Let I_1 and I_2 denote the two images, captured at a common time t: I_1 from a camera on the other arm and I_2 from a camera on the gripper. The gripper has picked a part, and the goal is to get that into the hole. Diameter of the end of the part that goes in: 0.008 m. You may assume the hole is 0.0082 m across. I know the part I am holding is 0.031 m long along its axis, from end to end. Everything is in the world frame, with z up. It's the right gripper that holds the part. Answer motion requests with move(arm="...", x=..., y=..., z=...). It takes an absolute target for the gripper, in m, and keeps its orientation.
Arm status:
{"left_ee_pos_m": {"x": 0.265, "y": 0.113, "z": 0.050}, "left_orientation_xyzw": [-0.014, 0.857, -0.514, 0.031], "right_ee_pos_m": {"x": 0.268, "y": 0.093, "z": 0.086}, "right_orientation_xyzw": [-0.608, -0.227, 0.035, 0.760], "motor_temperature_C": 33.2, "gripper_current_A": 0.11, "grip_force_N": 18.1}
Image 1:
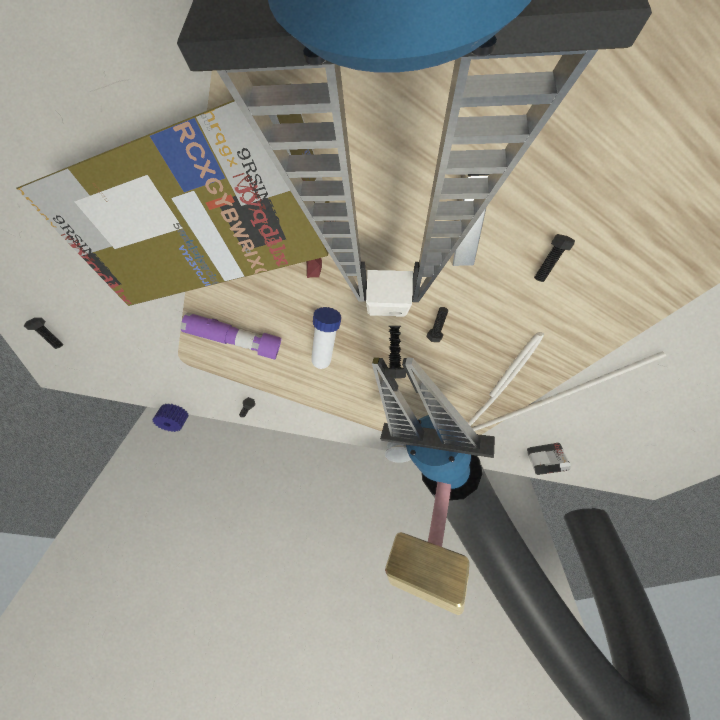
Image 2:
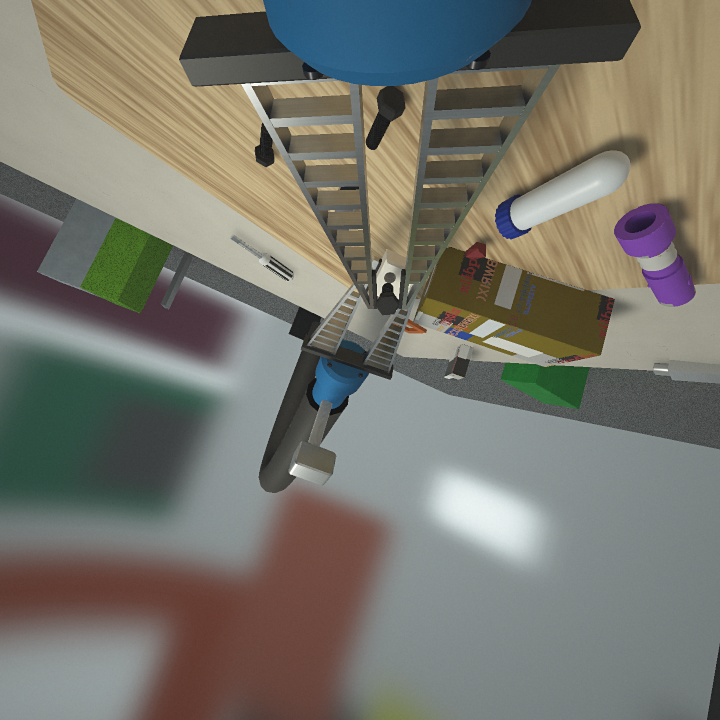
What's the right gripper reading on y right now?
0.093 m
